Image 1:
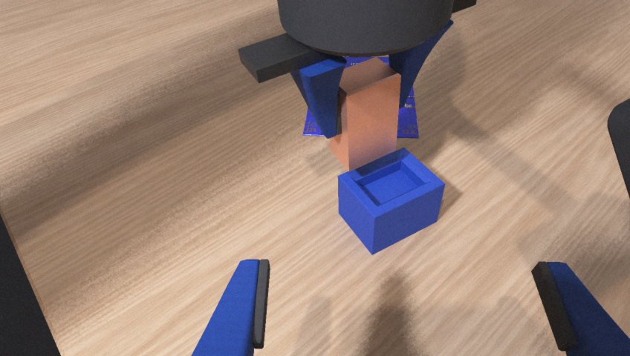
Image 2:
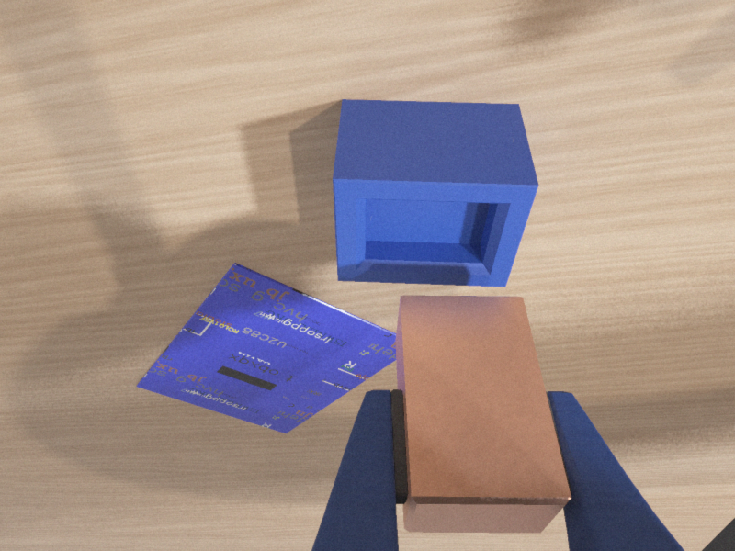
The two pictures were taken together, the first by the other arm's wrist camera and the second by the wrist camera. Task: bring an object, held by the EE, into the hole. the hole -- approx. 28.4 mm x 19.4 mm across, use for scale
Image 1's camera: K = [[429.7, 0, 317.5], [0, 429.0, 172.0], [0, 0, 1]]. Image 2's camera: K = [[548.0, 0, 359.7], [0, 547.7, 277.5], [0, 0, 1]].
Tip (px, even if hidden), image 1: (362,151)
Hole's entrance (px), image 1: (390,179)
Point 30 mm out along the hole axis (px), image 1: (395,132)
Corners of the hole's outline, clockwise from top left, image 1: (356,178), (401,158), (425,180), (378,202)
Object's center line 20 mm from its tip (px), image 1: (362,120)
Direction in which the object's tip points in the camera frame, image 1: [0.08, 0.70, 0.71]
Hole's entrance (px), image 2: (427,239)
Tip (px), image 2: (455,317)
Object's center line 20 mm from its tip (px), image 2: (465,394)
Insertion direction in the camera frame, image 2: [0.05, -0.77, 0.64]
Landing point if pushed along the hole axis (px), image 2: (452,280)
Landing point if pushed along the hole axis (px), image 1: (362,167)

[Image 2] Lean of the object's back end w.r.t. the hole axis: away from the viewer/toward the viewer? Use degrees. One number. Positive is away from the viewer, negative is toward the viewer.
0

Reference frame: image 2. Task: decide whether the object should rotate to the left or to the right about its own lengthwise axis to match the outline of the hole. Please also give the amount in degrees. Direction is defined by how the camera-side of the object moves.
1° left

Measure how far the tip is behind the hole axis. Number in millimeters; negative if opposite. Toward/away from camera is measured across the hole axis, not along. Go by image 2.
+15.3

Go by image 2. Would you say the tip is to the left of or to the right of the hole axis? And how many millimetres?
5.2 mm right

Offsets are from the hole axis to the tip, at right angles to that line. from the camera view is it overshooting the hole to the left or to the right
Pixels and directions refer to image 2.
to the right

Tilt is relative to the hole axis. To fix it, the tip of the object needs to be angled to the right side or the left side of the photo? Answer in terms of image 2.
It needs to be angled to the right side.

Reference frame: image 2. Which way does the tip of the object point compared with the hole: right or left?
Left

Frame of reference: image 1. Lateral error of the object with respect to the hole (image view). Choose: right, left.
Left

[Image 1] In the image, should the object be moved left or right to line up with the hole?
Right
